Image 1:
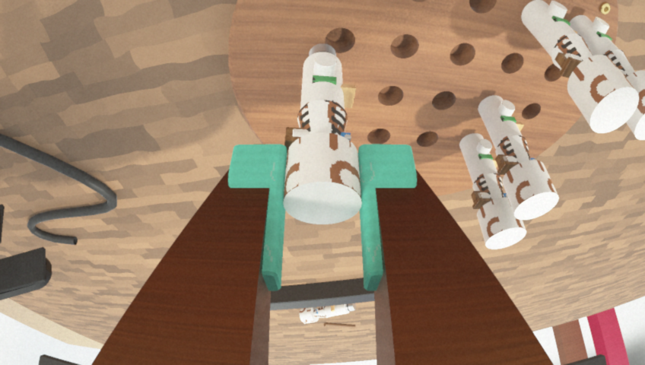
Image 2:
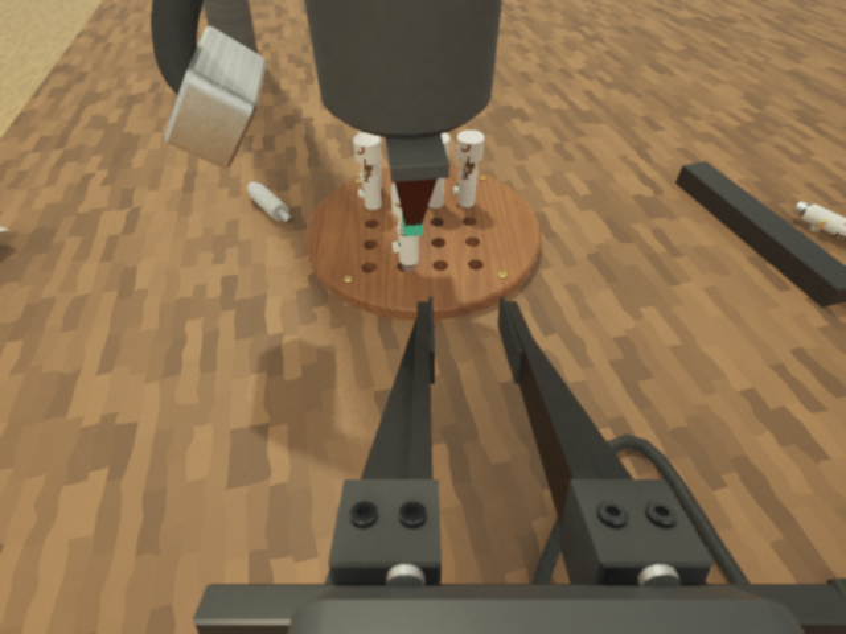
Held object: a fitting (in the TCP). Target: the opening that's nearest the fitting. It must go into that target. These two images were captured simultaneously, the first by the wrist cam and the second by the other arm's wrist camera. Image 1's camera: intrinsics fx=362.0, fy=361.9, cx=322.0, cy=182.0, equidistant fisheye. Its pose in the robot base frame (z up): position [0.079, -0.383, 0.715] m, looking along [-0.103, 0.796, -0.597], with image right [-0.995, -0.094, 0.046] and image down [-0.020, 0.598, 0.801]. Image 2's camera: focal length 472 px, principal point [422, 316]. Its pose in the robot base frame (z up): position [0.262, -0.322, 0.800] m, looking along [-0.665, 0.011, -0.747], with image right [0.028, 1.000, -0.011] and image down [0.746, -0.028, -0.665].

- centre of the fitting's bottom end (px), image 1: [322, 54]
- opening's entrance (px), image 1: [340, 40]
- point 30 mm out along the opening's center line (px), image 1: [350, 106]
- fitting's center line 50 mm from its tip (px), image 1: [322, 199]
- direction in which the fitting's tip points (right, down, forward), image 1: [0.00, -0.81, 0.59]
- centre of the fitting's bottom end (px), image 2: [409, 267]
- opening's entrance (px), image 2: [404, 266]
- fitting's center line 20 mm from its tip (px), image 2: [408, 240]
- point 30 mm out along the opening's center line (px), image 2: [402, 222]
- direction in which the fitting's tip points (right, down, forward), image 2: [0.00, 0.63, 0.78]
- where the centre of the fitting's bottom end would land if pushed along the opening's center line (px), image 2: [409, 272]
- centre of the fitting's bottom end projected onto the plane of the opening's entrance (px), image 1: [321, 47]
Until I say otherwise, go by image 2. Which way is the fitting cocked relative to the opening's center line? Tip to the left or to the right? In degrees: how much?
left, 1°
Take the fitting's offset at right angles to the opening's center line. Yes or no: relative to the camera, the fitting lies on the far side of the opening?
No
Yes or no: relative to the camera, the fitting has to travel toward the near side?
No
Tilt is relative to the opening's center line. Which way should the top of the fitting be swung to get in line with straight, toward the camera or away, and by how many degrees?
Away from the camera, 3°
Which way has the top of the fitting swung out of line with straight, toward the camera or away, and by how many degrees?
Toward the camera, 3°
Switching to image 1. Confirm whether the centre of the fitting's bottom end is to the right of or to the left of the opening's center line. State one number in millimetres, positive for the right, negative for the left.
-6
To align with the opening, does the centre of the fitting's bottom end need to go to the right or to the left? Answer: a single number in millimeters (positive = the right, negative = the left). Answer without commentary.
6
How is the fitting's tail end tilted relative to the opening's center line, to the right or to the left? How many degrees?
left, 3°
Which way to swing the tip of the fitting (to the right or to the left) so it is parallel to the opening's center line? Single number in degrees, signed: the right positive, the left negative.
-3
